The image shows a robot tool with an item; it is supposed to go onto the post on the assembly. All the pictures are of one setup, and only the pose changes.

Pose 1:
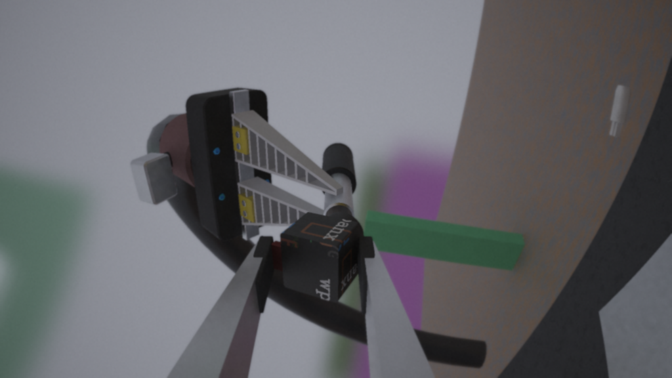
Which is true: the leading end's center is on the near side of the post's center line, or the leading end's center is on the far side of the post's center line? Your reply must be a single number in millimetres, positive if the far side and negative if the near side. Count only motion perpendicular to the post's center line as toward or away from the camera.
-0.4
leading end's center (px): (343, 231)

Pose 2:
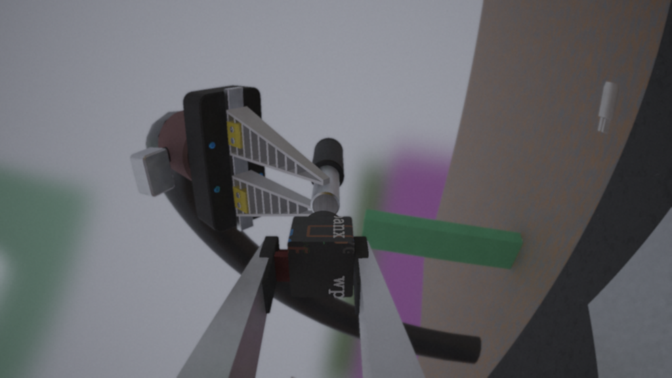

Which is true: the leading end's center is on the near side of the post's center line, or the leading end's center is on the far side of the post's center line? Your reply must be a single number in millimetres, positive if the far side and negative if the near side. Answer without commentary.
0.0
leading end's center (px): (323, 229)

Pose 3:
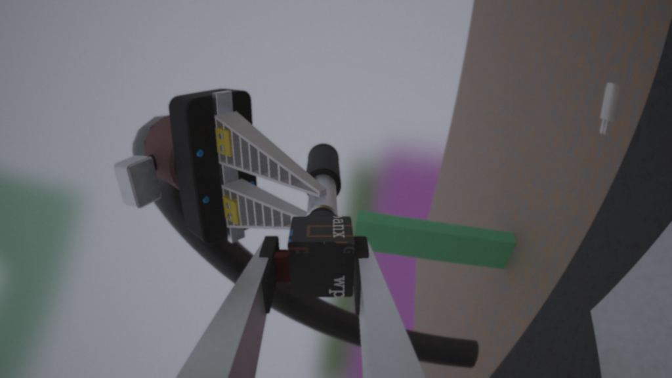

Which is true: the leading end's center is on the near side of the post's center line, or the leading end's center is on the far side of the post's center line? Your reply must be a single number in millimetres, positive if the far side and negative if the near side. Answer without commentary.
0.0
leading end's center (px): (322, 229)

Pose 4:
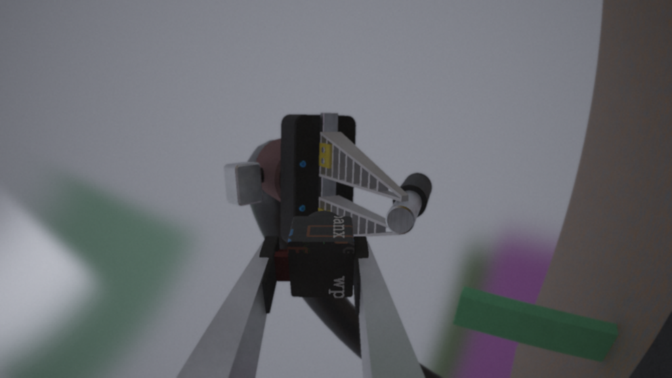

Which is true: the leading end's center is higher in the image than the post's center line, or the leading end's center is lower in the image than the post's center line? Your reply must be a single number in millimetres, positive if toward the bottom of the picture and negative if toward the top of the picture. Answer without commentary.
-0.9
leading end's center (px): (323, 229)

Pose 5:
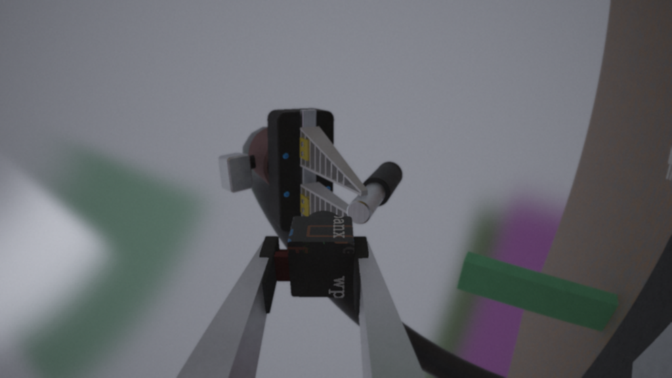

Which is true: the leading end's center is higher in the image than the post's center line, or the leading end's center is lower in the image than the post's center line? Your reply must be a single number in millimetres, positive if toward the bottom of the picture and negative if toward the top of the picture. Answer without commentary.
-12.6
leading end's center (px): (323, 229)

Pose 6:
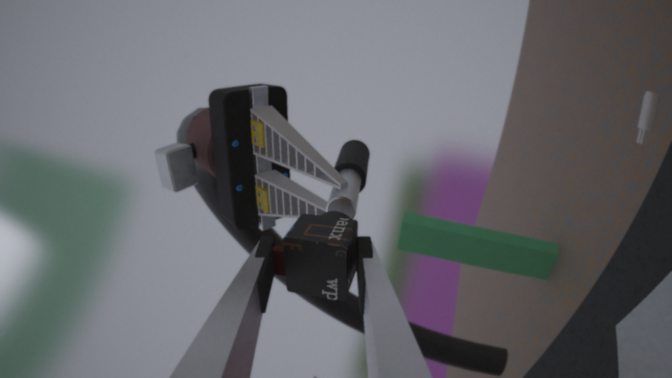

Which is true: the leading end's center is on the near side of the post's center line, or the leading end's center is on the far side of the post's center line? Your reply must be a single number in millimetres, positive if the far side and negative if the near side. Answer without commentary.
-0.1
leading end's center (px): (336, 230)

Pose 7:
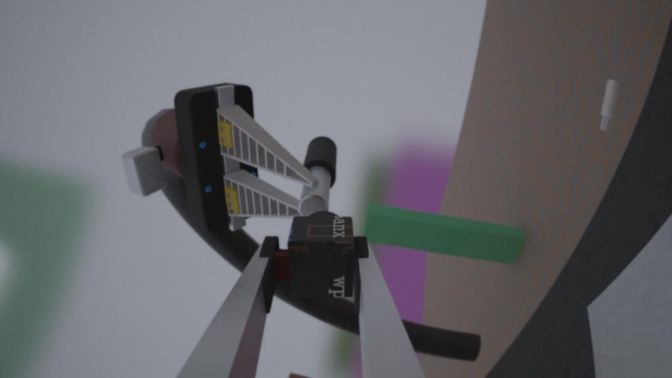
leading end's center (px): (323, 230)

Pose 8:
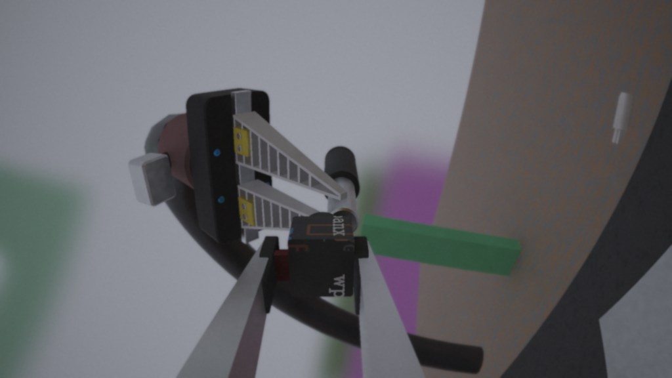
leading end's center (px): (322, 231)
